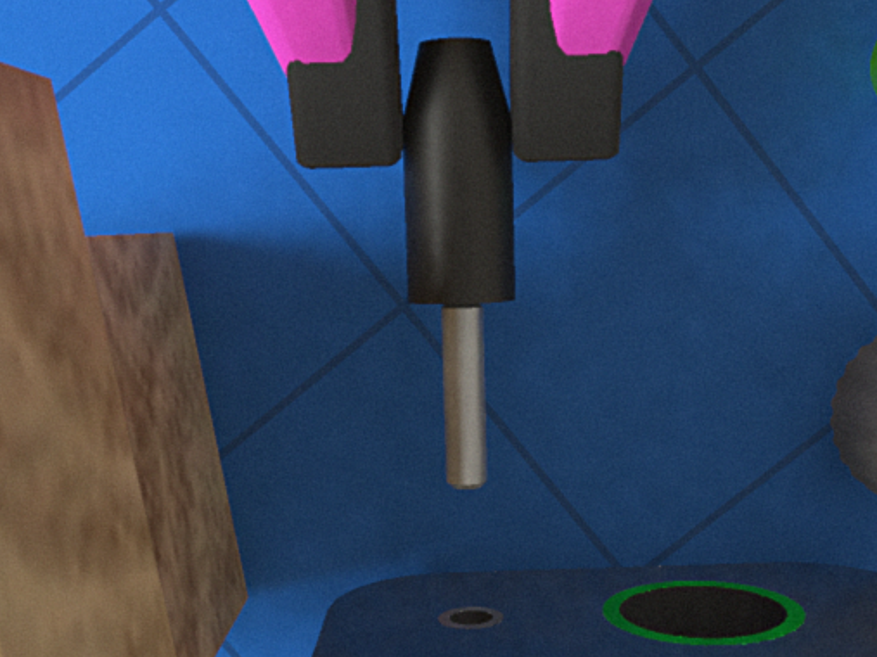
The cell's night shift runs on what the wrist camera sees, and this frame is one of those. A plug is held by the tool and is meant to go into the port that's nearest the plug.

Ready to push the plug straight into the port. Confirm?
Yes. It's lined up and straight, so slide it straight in.

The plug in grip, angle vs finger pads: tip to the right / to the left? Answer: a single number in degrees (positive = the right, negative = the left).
0
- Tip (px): x=466, y=486
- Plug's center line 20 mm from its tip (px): x=461, y=279
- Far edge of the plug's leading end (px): x=466, y=483
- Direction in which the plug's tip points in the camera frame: [0.03, 0.99, 0.14]
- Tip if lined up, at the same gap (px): x=466, y=486
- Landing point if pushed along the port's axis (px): x=471, y=618
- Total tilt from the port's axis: 0°
